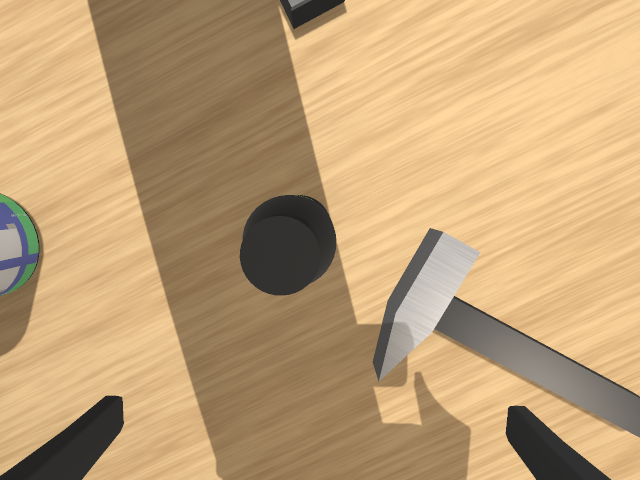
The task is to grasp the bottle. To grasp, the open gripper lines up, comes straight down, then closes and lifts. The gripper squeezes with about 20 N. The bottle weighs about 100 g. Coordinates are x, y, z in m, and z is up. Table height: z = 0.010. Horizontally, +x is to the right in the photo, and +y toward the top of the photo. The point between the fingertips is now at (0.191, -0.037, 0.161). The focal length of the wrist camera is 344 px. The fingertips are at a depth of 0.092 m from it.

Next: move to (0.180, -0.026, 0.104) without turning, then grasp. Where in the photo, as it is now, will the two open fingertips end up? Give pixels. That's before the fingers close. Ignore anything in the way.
(172, 305) and (412, 311)

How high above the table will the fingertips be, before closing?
0.094 m

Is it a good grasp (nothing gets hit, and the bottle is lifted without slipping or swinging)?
No.

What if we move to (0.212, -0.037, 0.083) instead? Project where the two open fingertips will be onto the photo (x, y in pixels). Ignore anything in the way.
(255, 312) and (464, 318)

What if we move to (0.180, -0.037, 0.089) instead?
(186, 317) and (403, 322)

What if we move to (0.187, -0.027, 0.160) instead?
(106, 374) and (493, 384)

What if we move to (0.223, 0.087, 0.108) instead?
(265, 16) and (539, 23)

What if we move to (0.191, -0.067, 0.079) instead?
(218, 366) and (417, 371)

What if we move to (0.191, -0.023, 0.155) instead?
(132, 352) and (498, 361)
